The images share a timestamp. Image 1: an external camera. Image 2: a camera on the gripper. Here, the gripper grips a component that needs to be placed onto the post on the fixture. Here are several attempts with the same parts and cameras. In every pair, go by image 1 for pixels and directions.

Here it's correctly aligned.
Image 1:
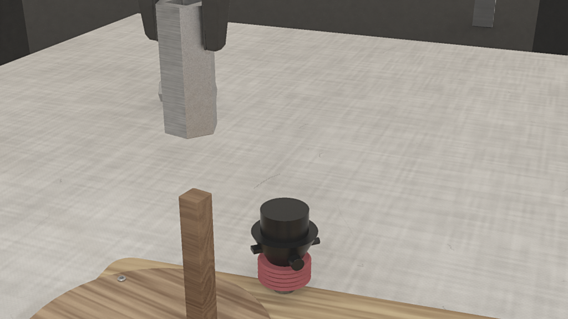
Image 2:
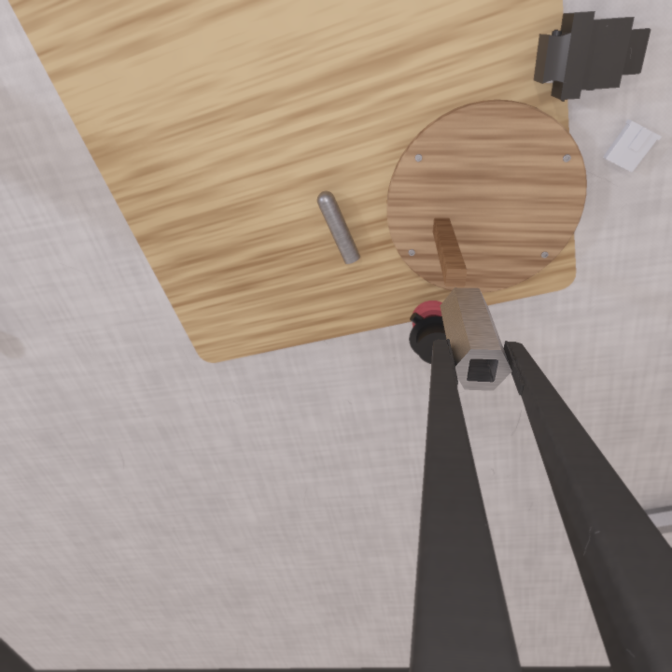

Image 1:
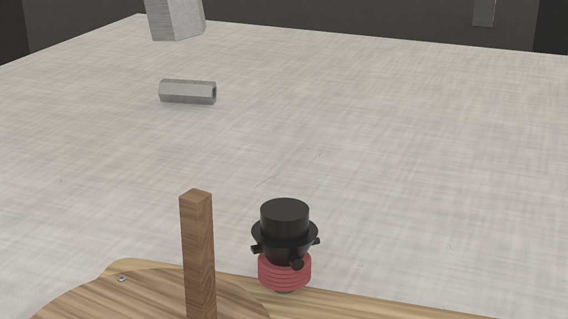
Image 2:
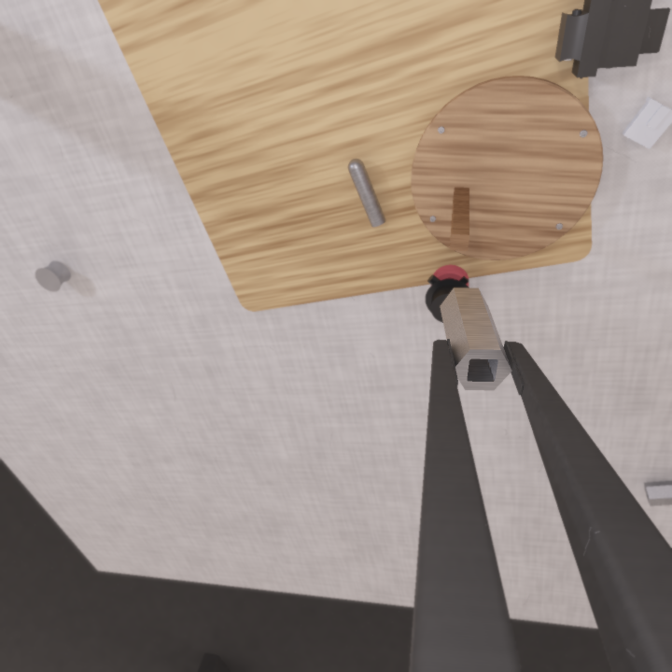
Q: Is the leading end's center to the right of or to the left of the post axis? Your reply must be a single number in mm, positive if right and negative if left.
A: -2.1

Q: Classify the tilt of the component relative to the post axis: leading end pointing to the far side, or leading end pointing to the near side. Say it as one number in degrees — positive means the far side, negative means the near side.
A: -2

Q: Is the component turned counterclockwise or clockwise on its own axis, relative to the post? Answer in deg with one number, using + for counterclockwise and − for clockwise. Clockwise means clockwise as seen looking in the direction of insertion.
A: 2

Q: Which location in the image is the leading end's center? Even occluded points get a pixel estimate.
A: x=180, y=34

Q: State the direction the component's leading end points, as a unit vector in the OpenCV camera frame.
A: [0.14, 0.91, 0.40]

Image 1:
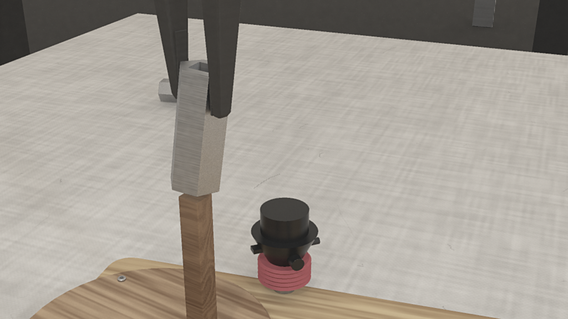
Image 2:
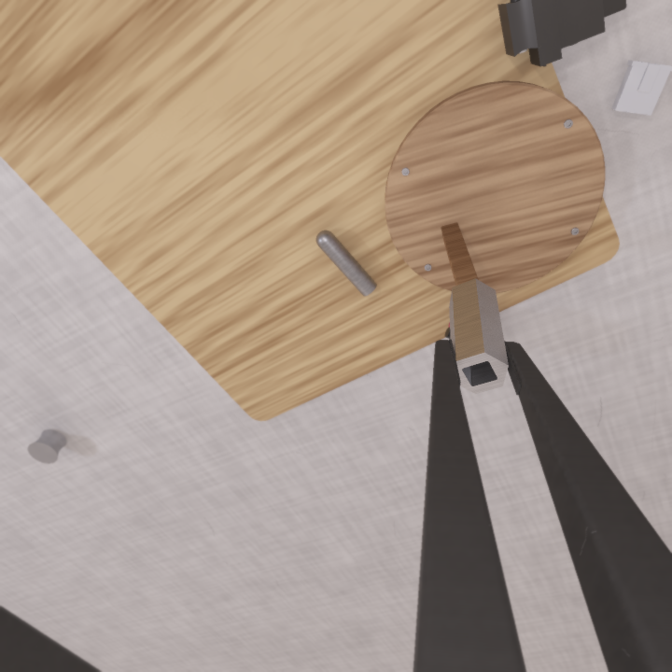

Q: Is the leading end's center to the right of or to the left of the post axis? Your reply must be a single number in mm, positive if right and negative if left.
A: 0.0

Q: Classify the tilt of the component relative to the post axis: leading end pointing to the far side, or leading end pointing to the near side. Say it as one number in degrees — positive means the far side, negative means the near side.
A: 0

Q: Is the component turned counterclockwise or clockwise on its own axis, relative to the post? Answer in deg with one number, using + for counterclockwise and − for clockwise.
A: 13

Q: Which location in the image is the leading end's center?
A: x=194, y=185

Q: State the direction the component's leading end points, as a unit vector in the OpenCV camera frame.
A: [-0.14, 0.91, 0.39]

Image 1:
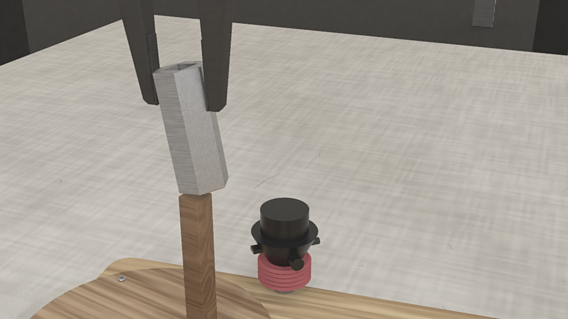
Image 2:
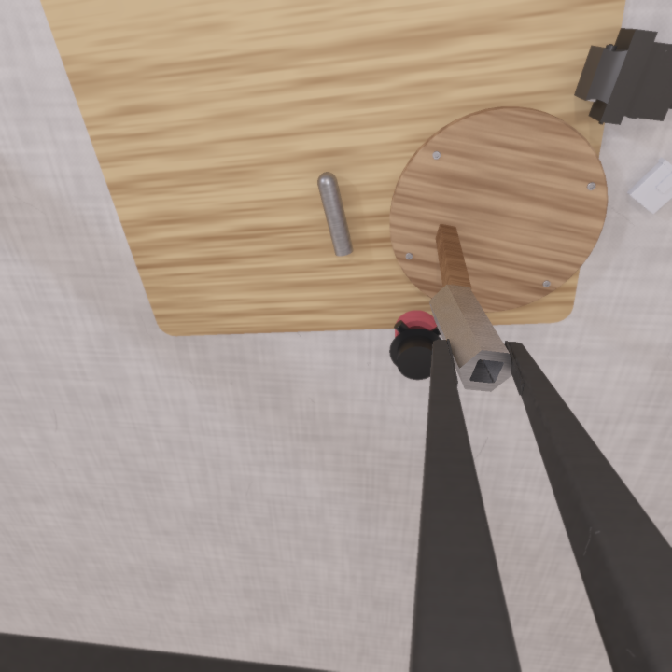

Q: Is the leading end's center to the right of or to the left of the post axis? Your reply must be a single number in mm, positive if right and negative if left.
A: 3.7

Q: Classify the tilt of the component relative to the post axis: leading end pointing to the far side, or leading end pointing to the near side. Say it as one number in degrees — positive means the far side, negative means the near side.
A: -7

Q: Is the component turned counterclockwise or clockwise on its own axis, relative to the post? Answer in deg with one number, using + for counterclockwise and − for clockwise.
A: -1

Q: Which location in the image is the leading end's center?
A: x=204, y=185

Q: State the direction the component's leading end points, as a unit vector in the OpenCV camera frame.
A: [0.16, 0.93, 0.32]
